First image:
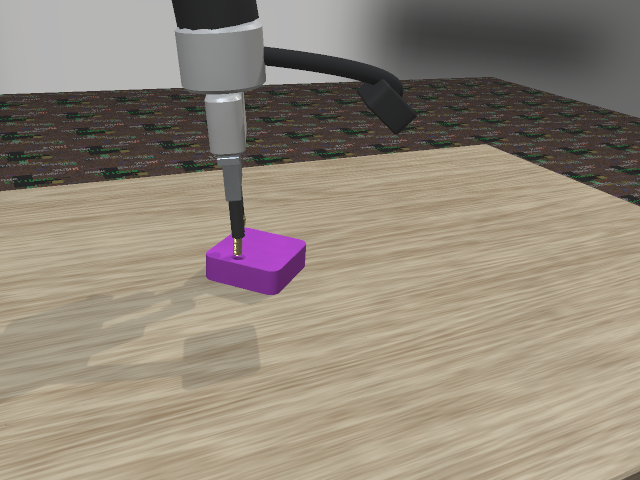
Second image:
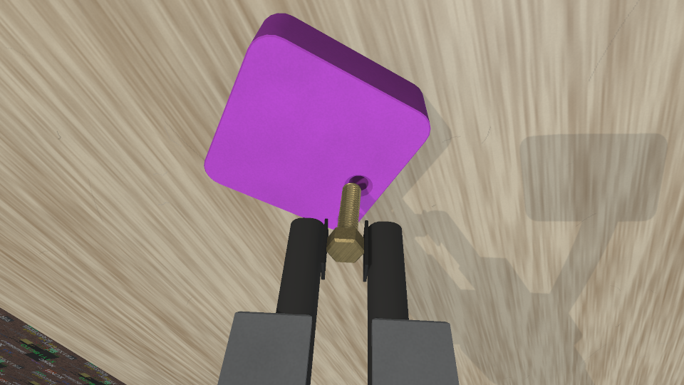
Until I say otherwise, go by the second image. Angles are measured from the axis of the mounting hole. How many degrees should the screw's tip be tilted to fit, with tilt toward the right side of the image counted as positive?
-3°

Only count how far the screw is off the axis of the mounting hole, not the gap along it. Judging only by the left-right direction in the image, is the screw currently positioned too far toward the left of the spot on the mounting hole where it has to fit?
Yes

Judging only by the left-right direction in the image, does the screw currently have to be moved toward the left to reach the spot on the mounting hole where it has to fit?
No

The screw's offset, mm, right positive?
-3 mm
